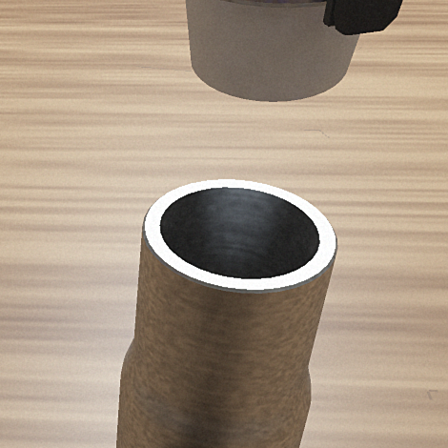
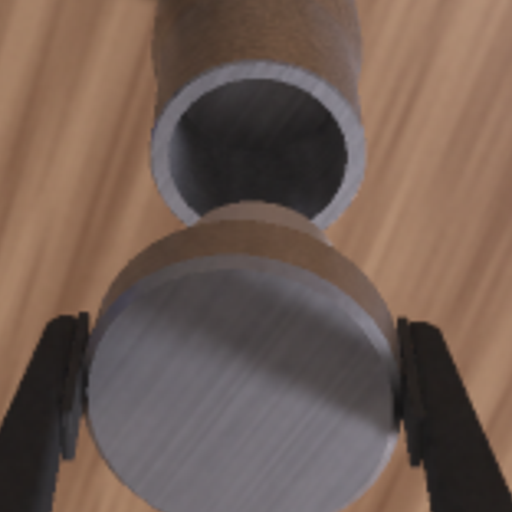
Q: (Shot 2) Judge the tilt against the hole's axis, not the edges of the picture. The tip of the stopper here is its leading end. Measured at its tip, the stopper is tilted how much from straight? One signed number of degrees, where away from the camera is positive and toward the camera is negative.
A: +5°
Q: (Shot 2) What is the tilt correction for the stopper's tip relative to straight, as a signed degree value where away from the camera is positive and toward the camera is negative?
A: -5°
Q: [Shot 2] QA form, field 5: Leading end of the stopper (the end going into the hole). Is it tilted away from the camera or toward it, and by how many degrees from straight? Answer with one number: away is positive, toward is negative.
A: 5°
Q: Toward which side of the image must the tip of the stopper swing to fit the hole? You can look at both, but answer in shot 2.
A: Left
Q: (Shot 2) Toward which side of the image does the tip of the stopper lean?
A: Right
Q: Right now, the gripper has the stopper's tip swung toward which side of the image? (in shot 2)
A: Right
